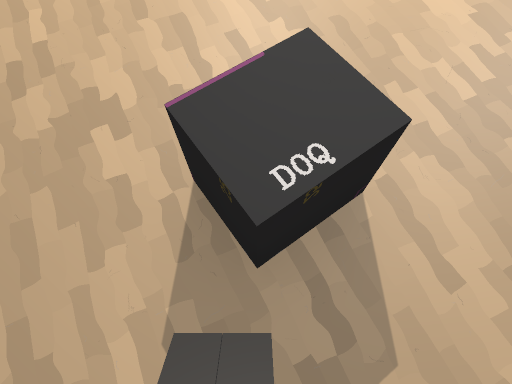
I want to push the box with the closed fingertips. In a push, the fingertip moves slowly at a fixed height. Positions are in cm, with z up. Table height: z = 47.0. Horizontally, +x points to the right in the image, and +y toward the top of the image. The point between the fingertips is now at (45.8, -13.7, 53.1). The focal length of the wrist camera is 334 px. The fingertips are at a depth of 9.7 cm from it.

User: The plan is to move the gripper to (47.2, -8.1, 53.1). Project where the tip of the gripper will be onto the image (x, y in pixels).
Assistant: (269, 182)

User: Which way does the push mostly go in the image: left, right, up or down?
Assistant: up

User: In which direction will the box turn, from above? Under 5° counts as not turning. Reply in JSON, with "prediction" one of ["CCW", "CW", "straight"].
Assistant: {"prediction": "straight"}

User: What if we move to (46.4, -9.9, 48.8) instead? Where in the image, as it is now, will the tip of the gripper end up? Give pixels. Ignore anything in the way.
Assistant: (248, 260)

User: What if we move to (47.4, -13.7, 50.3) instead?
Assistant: (274, 352)

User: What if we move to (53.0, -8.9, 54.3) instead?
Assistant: (452, 189)

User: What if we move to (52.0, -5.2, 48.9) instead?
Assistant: (358, 167)

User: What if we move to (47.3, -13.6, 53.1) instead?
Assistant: (273, 351)

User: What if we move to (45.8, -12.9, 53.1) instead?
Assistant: (225, 325)
